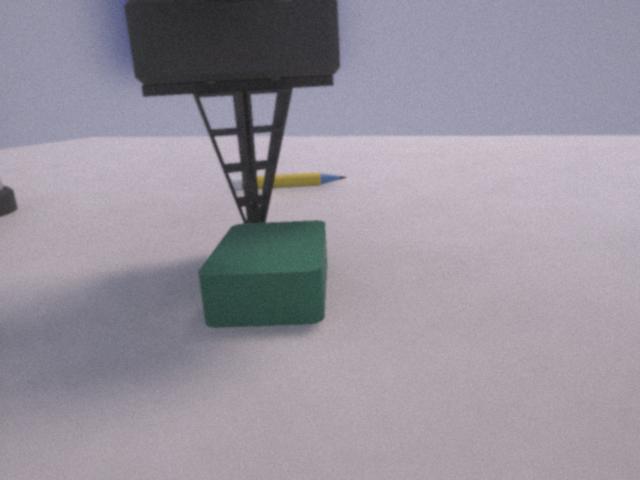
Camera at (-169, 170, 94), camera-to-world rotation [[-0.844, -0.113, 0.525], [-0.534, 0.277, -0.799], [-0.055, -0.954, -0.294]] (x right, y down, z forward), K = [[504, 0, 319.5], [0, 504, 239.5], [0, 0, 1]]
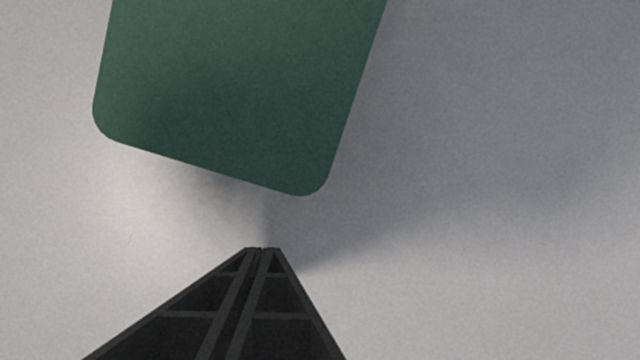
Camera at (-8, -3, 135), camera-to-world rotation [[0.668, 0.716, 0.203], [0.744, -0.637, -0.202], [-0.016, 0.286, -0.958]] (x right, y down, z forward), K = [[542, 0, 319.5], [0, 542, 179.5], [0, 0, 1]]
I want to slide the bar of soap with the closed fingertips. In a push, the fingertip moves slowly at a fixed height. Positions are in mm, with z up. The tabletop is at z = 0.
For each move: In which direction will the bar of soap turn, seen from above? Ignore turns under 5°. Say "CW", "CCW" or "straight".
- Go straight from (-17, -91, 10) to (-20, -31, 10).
straight
